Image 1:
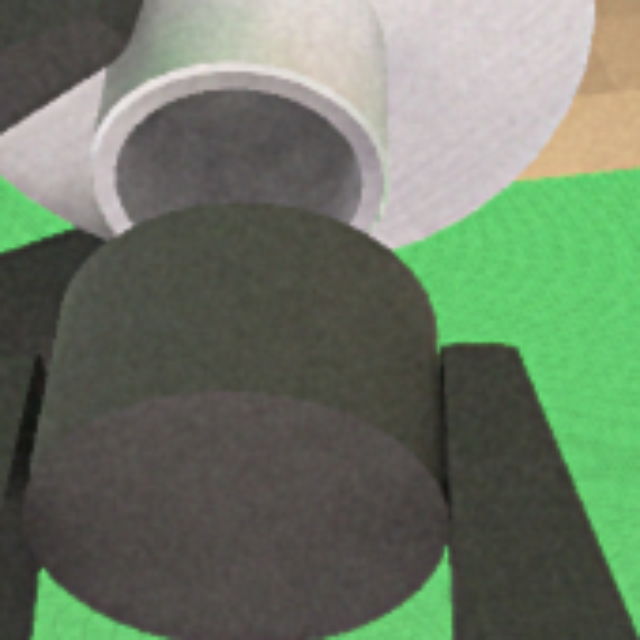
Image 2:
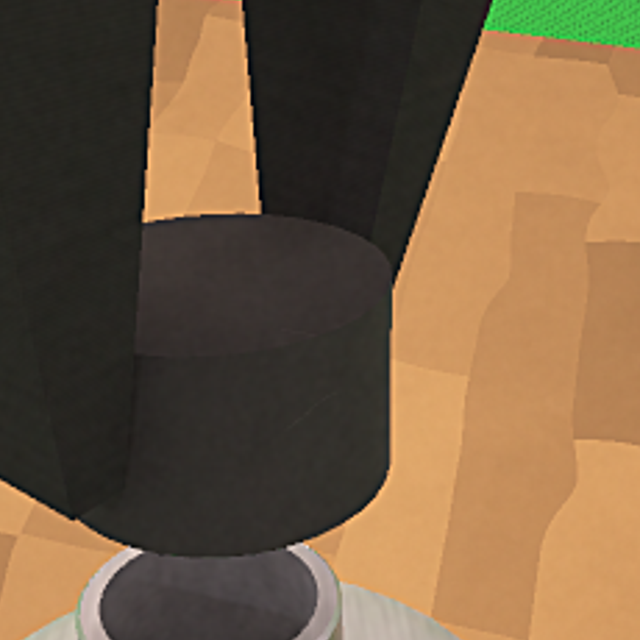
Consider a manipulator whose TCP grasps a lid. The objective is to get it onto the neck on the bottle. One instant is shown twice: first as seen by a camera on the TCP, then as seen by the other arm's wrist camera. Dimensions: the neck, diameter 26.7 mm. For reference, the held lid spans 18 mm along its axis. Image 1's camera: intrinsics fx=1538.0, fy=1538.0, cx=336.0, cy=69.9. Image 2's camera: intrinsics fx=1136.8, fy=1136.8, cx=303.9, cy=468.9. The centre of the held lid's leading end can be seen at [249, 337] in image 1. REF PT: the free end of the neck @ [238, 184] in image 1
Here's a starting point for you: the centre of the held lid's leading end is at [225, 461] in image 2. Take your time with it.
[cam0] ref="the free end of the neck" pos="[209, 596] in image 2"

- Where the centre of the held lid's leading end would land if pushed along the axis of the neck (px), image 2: [236, 596]
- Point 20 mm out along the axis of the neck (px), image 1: [224, 358]
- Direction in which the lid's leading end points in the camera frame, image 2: [0.03, 0.85, 0.53]
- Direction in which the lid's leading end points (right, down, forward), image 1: [0.01, -0.62, 0.78]
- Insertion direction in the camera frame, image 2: [0.03, 0.85, 0.53]
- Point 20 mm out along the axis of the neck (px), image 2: [192, 423]
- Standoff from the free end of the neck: 0.0159 m
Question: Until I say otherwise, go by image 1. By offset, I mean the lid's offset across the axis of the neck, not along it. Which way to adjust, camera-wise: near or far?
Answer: Near.
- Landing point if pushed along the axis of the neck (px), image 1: [258, 202]
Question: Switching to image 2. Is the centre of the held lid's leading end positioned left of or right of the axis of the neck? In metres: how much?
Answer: 0.0027 m right
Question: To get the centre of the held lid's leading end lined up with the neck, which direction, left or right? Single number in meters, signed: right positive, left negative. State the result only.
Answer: -0.0027
